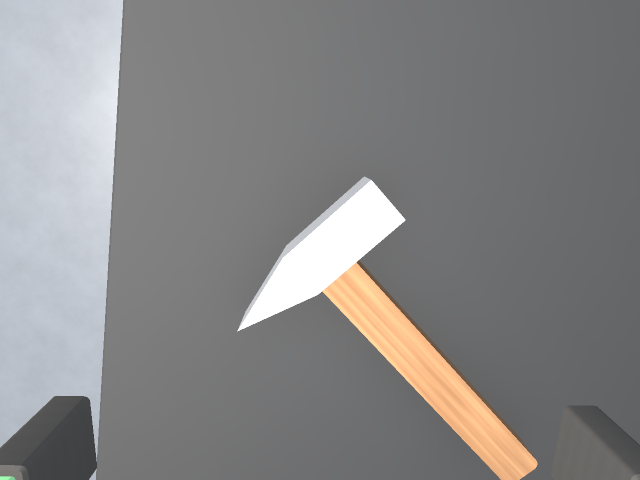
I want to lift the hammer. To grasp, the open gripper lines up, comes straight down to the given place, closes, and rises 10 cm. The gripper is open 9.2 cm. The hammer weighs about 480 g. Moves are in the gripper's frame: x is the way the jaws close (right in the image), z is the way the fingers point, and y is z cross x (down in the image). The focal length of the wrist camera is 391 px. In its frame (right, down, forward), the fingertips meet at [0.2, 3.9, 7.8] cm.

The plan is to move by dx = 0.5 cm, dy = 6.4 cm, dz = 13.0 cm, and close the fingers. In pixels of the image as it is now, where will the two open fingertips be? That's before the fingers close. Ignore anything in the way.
[241, 367] and [405, 371]

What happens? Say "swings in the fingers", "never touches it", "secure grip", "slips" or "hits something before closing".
hits something before closing
